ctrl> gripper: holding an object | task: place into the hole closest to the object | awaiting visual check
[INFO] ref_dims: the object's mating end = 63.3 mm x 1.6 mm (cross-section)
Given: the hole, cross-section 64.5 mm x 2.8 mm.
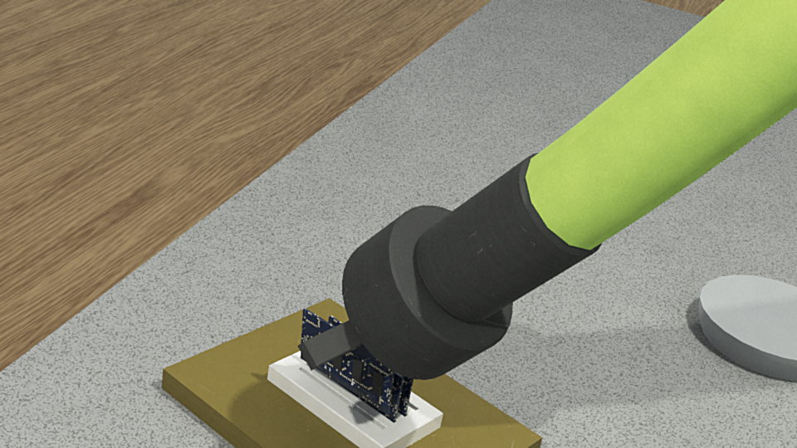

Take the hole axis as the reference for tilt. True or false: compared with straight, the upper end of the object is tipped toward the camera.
True

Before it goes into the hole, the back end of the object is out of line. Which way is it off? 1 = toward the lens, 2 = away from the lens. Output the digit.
1

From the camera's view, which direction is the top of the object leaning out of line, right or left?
Left

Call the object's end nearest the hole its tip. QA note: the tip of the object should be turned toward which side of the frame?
Left

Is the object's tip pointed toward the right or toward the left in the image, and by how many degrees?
Toward the right, 4°

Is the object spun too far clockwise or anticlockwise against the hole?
anticlockwise

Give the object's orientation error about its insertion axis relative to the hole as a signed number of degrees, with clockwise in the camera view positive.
-3°

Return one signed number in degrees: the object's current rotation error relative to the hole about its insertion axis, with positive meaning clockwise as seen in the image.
-3
